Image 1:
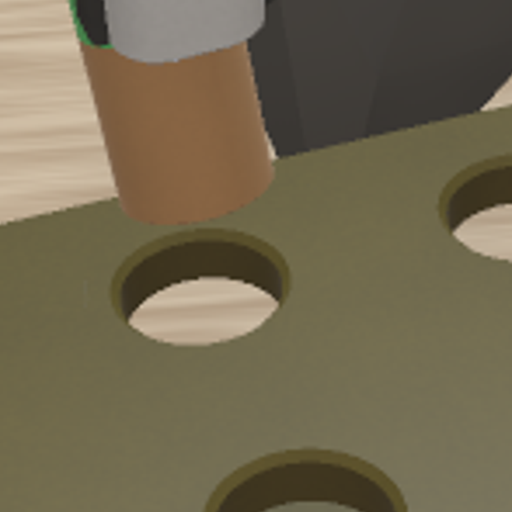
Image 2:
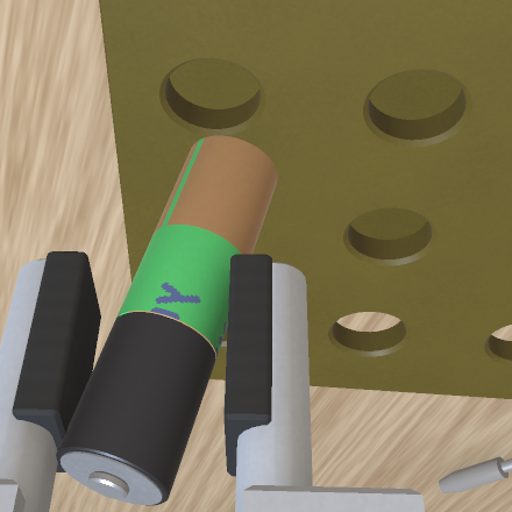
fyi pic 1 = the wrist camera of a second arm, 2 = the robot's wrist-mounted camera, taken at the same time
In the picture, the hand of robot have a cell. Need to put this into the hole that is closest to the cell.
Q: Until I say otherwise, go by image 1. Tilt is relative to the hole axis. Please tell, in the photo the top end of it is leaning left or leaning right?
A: left

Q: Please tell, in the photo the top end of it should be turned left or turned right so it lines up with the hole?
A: right

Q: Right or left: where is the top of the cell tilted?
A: left

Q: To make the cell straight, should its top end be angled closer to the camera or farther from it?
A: It should be angled closer to the camera.

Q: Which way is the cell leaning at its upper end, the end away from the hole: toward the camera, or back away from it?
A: Back away from it

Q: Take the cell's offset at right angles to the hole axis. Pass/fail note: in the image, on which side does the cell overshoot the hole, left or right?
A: Right

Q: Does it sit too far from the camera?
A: No.

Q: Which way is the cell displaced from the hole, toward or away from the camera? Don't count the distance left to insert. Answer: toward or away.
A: toward
